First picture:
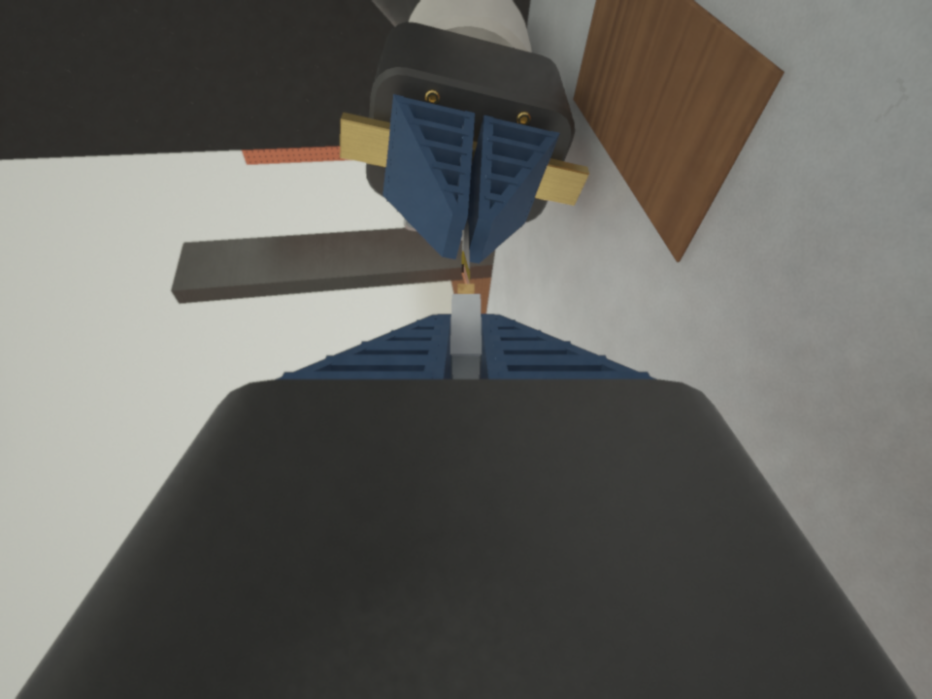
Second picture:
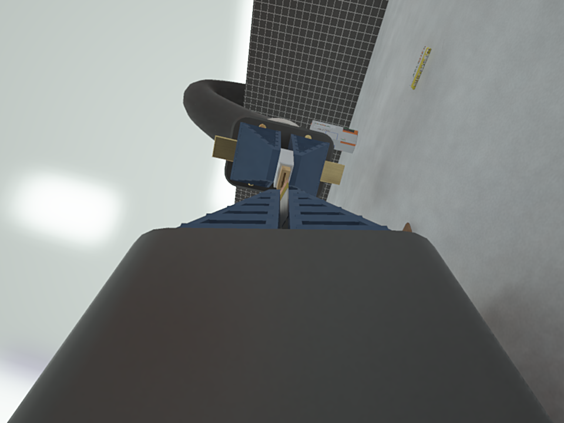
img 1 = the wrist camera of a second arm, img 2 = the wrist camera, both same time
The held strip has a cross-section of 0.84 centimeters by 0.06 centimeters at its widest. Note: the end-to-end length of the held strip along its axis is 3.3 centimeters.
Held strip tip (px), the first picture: (465, 283)
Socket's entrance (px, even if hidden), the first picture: (465, 300)
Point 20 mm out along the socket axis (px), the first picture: (465, 254)
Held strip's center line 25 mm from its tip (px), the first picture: (465, 231)
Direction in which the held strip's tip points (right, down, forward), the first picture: [0.00, 0.78, -0.63]
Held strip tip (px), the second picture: (284, 185)
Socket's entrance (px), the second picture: (283, 180)
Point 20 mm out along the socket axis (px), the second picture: (283, 199)
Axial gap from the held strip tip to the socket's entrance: 9.0 mm
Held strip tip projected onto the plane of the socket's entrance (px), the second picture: (284, 177)
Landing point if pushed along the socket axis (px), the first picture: (465, 304)
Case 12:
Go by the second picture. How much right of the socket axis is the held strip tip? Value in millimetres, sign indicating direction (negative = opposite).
0.4
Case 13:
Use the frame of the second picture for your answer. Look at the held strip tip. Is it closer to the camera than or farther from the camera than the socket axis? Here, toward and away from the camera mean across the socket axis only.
Closer
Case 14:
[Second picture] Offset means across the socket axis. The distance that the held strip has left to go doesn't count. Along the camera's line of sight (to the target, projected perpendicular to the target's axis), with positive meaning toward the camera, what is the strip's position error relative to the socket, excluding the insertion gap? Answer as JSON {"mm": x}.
{"mm": 1.8}
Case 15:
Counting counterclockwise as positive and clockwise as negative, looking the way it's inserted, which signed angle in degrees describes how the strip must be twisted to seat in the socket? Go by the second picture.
13°
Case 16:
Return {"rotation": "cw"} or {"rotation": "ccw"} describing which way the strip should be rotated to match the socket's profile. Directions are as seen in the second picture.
{"rotation": "ccw"}
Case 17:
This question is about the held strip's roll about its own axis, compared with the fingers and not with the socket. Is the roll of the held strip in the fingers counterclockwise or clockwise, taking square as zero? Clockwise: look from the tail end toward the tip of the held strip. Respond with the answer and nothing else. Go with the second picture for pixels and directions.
Clockwise
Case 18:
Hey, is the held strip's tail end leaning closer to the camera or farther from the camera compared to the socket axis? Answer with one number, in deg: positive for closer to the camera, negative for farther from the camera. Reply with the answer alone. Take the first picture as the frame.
0
